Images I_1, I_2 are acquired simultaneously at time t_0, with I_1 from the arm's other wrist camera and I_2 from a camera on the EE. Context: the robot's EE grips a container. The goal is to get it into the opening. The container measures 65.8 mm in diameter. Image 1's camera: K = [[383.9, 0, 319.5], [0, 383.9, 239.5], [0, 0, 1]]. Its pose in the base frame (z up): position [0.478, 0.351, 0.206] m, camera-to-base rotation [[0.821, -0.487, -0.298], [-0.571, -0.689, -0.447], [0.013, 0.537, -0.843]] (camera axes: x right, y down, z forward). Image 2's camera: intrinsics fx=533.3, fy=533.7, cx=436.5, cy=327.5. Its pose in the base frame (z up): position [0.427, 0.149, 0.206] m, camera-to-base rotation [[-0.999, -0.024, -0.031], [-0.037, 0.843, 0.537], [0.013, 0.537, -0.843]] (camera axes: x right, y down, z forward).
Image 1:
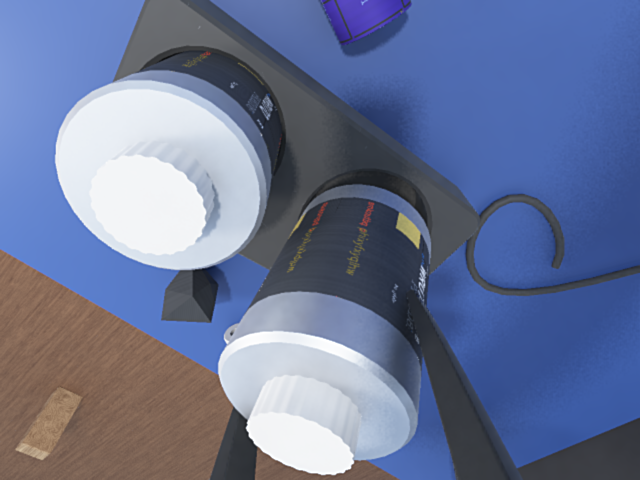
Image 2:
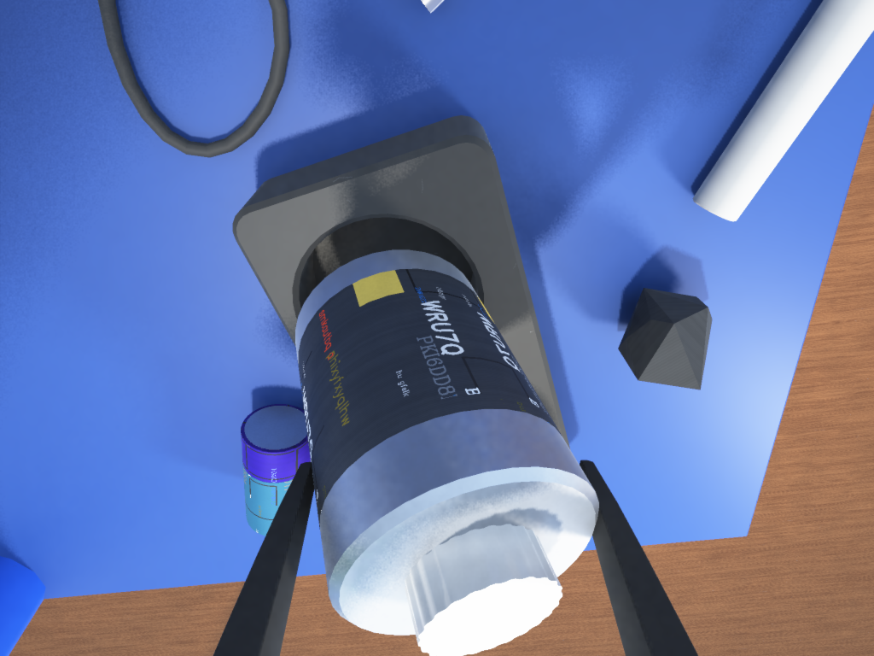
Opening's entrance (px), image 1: (364, 232)
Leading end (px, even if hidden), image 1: (362, 241)
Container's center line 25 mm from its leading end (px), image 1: (352, 273)
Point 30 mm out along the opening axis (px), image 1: (371, 265)
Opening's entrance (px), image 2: (388, 305)
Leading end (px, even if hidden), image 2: (389, 327)
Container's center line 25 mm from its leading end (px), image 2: (405, 374)
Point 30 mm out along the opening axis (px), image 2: (383, 351)
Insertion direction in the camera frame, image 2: [-0.01, -0.54, 0.84]
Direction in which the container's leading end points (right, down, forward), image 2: [-0.28, -0.61, 0.74]
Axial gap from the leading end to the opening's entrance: 0.012 m
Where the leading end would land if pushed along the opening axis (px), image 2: (391, 311)
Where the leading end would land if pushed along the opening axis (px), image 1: (360, 229)

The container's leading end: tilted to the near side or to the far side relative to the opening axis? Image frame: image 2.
Near side

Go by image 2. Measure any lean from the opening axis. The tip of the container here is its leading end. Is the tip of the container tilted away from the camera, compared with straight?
No

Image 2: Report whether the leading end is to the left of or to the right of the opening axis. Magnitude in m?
Right, 0.001 m

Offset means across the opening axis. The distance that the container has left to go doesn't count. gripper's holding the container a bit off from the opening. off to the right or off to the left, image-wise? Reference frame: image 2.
to the right

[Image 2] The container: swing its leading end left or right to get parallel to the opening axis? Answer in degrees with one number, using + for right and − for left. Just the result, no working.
16

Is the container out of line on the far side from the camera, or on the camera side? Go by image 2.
On the far side from the camera, 2 mm.

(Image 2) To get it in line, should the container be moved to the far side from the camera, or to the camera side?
To the camera side, 2 mm.
